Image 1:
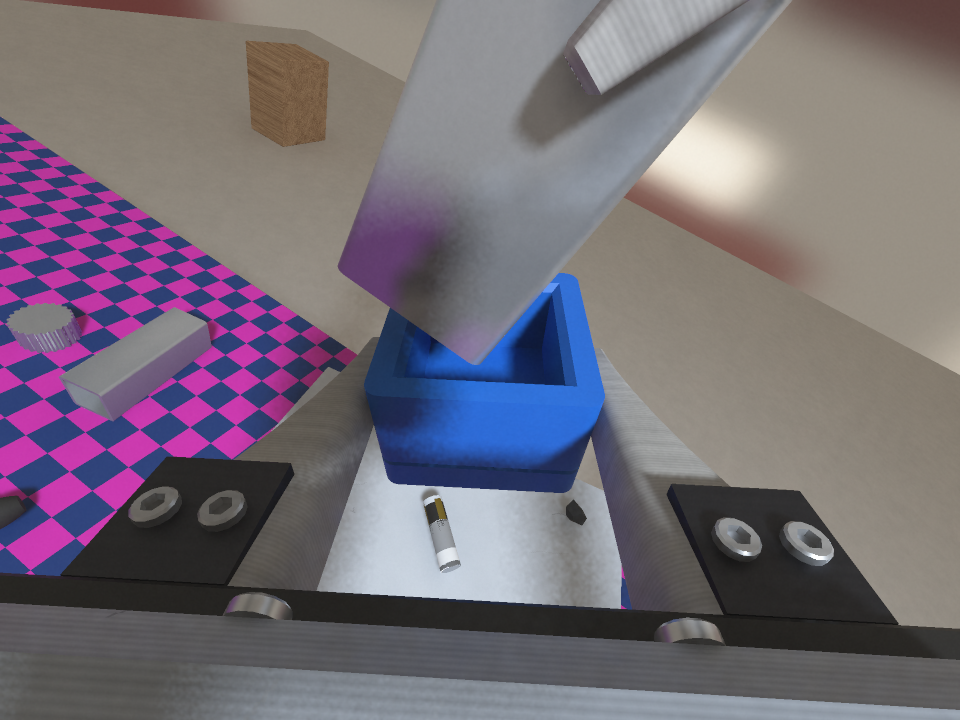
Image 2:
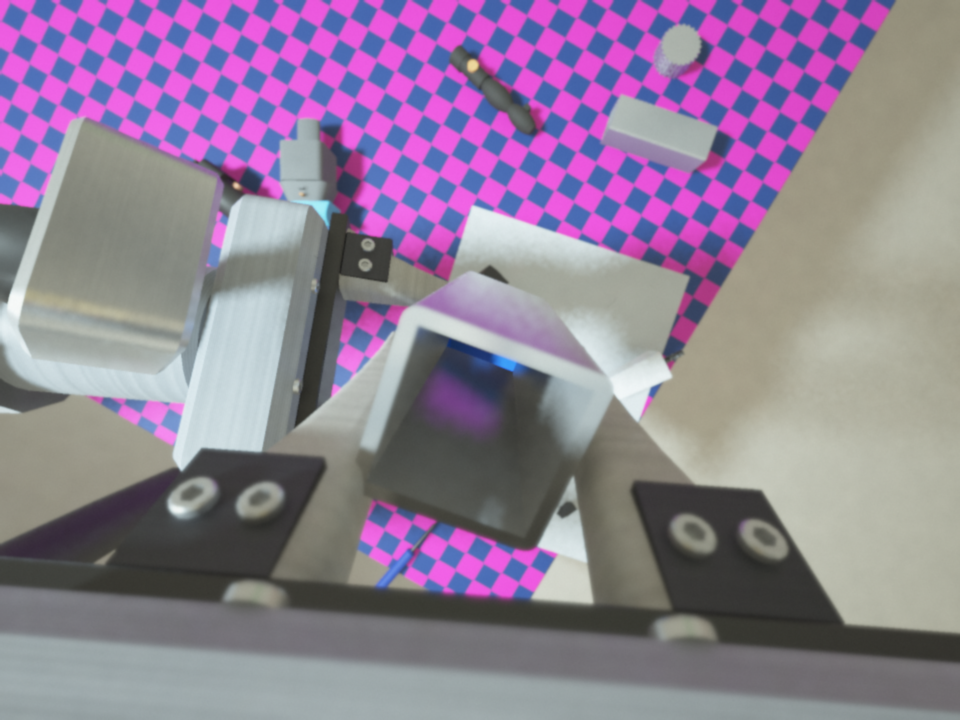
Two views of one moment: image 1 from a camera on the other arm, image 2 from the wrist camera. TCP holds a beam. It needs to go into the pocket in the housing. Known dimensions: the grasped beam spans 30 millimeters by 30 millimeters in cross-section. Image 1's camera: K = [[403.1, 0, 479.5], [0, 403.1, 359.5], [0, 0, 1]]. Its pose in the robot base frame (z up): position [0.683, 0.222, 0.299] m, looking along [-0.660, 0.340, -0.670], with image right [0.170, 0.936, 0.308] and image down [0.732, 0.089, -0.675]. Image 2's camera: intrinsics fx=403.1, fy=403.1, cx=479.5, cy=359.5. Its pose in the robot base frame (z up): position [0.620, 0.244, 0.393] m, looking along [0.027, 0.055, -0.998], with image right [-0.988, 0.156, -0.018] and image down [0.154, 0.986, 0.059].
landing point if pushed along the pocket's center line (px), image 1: [441, 317]
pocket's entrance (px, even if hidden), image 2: [486, 359]

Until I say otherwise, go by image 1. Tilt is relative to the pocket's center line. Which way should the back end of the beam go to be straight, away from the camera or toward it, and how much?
Away from the camera, 4 degrees.
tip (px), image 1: [440, 282]

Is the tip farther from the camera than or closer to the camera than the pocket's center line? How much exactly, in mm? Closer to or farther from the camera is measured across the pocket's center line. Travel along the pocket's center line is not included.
farther, 2 mm

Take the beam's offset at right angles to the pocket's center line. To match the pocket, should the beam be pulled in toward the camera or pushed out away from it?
Pulled in

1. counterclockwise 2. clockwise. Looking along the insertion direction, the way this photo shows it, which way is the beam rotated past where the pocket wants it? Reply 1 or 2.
2

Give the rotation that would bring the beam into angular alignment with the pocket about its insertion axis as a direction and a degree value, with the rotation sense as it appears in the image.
anticlockwise 17 deg
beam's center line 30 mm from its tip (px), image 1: [526, 141]
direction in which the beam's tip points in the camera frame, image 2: [0.06, -0.27, 0.96]

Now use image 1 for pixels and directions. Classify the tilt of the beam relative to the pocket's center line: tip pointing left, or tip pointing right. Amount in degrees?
left, 28°

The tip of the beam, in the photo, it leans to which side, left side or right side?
left
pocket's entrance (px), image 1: [487, 323]
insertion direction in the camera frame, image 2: [0.00, 0.22, 0.97]

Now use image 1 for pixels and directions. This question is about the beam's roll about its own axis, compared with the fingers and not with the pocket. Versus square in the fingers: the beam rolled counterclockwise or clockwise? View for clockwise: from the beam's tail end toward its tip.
clockwise
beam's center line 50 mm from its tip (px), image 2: [486, 366]
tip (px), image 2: [492, 326]
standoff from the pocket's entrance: 9 mm
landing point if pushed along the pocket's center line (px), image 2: [491, 333]
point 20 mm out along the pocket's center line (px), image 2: [487, 344]
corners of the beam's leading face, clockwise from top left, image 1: [332, 266], [410, 214], [517, 293], [478, 369]

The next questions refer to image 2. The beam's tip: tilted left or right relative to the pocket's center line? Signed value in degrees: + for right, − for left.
1

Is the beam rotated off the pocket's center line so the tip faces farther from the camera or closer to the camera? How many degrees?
farther, 29°
